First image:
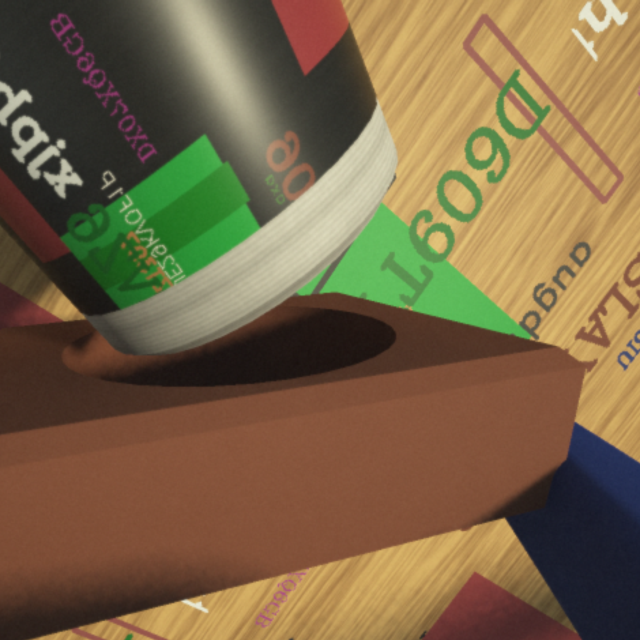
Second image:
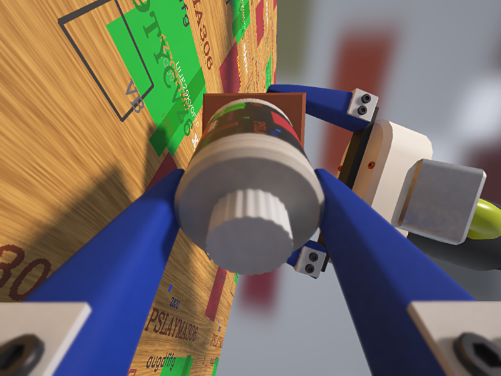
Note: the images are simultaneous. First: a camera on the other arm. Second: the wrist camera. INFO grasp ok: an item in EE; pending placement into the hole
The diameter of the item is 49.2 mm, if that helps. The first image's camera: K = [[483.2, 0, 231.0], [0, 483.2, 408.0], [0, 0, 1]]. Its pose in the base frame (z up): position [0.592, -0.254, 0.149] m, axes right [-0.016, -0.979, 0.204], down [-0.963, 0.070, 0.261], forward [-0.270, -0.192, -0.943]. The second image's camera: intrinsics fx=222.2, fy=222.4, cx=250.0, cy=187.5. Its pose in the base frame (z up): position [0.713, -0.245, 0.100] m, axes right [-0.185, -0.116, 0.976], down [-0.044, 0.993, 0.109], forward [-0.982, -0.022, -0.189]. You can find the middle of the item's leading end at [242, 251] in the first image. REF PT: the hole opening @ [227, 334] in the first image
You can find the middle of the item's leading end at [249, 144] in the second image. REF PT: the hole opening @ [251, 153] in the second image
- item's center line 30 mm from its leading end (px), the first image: [113, 45]
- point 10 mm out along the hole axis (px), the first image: [223, 270]
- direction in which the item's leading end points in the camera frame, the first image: [0.53, 0.66, 0.53]
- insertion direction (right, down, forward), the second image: [0.11, -0.03, 0.99]
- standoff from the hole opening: 13 mm
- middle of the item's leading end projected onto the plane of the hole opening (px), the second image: [251, 148]
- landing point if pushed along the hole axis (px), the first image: [247, 332]
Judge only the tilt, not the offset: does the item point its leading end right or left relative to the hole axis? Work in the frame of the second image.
left
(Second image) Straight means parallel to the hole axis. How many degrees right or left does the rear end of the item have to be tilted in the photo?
5° left.
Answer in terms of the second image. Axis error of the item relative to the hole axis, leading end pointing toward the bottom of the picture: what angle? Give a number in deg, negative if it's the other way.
-33
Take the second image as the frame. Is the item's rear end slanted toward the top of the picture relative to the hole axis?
no
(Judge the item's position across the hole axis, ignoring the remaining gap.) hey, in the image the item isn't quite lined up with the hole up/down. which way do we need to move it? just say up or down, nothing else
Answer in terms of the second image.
down
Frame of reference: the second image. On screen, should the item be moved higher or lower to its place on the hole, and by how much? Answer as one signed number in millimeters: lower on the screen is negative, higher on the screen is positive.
-3 mm
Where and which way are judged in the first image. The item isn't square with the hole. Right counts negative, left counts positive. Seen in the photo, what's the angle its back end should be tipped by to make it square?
-29°
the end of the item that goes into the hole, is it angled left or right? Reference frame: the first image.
right
